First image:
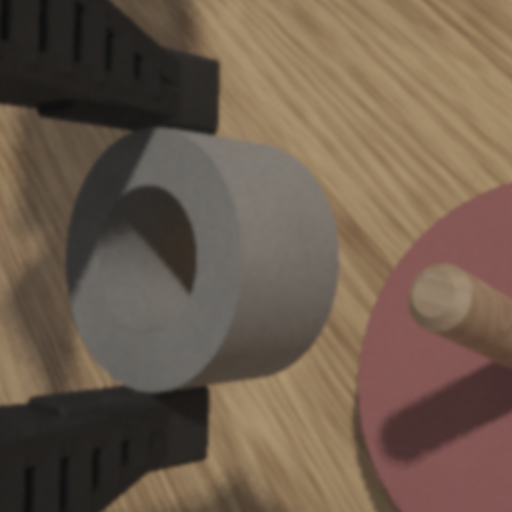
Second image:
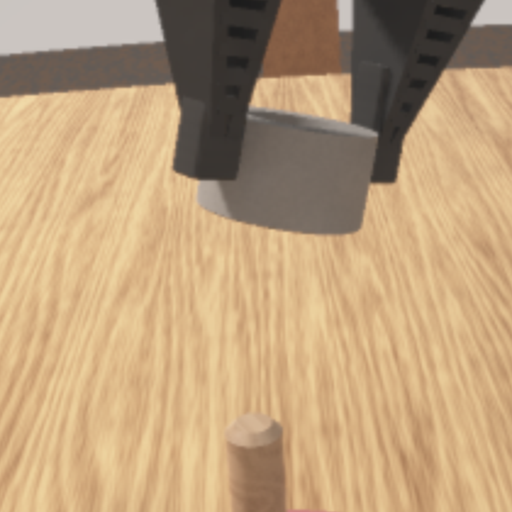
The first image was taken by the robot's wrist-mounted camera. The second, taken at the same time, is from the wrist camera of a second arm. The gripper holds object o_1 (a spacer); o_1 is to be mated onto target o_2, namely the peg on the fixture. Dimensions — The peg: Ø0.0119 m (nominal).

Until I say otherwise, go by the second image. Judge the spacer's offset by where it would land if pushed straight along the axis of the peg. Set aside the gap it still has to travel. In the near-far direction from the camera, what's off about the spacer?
It's too far from the camera.
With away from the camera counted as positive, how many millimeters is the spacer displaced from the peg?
1.9 mm
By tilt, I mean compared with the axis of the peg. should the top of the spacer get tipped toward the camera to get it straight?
yes
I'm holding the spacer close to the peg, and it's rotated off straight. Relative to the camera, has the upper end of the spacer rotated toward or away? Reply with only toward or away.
away
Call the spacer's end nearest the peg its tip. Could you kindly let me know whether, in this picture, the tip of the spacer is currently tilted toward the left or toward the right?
The tip is tilted toward the left.
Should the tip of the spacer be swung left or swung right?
It should be swung right.
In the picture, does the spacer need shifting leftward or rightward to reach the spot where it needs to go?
It needs shifting leftward.
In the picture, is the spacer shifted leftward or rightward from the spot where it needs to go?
It's shifted rightward.
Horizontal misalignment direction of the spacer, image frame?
right
